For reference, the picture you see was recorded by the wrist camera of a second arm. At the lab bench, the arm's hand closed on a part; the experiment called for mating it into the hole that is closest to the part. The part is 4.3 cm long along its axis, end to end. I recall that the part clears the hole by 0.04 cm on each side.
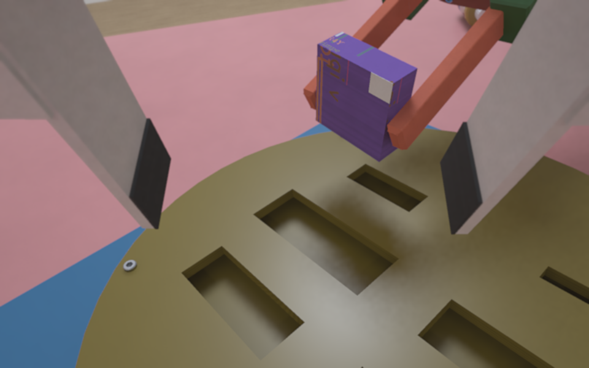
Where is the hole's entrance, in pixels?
(385,186)

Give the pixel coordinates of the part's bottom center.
(356,133)

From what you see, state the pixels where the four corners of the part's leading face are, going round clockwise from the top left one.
(315,120), (336,107), (400,146), (379,162)

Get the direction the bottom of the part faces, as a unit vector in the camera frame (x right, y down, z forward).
[0.02, 0.67, 0.74]

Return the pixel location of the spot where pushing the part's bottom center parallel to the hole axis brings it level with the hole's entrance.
(356,186)

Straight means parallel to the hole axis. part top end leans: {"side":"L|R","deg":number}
{"side":"R","deg":5}

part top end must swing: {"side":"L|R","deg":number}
{"side":"L","deg":5}

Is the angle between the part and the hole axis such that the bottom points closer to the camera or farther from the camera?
Farther

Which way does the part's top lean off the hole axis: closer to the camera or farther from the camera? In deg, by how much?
Closer, 7°

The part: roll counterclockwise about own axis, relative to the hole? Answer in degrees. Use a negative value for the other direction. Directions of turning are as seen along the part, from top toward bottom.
0
